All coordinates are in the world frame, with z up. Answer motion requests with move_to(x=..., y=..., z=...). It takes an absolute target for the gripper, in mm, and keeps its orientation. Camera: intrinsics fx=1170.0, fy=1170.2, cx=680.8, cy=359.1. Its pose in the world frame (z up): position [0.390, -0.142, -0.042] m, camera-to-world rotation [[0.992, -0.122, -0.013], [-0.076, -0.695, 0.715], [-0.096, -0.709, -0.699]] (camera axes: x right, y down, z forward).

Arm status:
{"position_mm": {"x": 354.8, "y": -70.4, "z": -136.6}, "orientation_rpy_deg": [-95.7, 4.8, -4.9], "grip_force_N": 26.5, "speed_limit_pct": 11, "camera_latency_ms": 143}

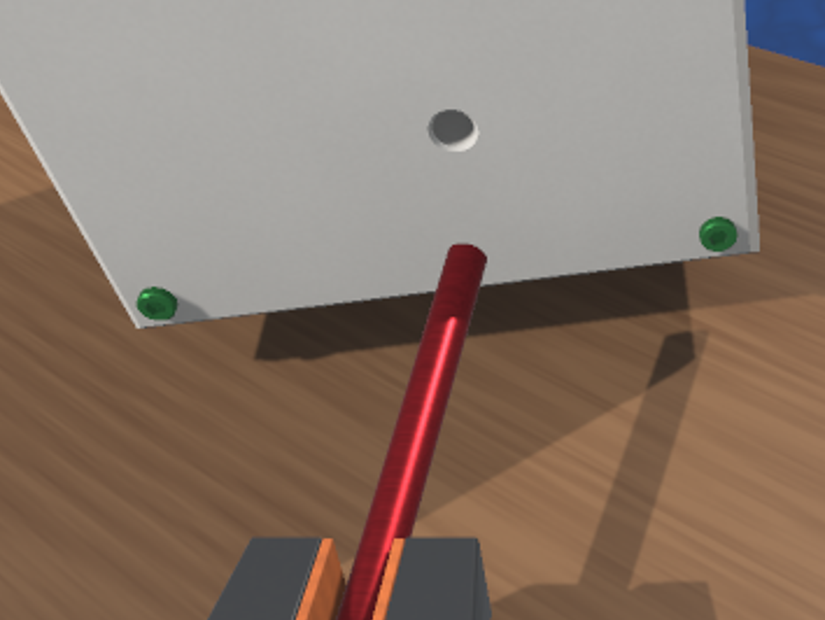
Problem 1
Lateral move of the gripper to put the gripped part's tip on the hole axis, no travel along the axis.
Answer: move_to(x=355.1, y=-70.4, z=-125.4)

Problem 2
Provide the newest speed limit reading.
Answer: 11%
